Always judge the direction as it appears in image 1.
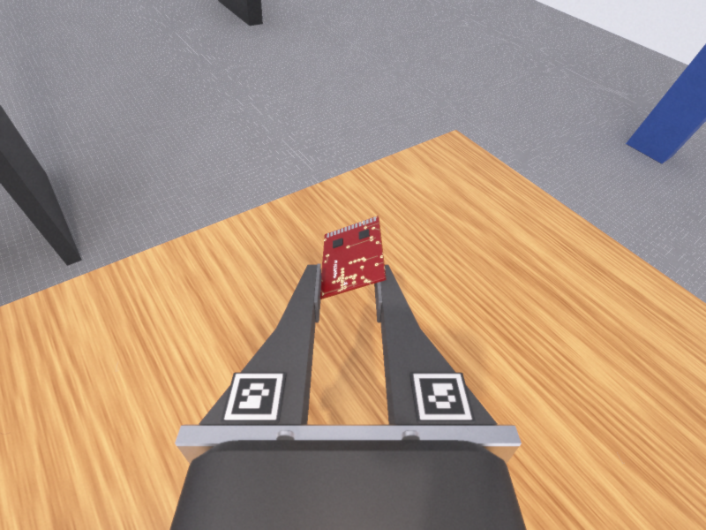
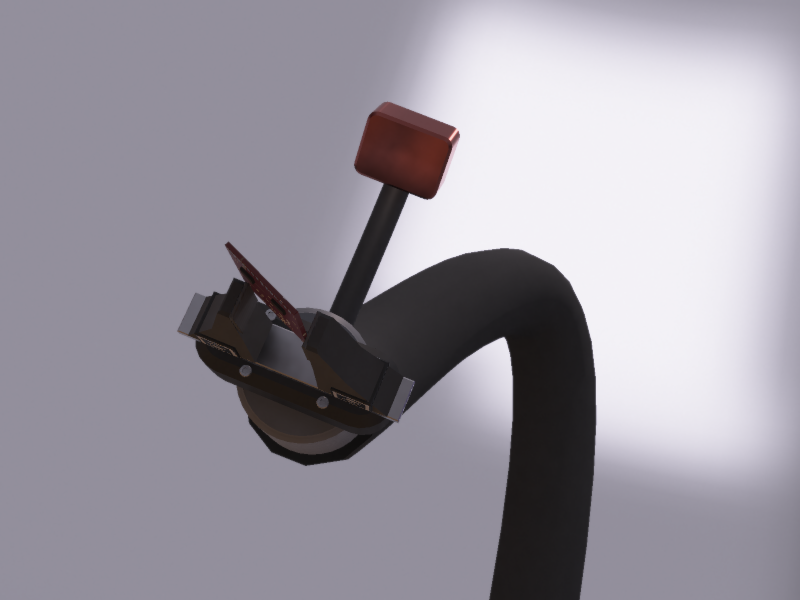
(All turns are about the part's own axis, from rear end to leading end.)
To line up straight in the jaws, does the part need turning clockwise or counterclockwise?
clockwise
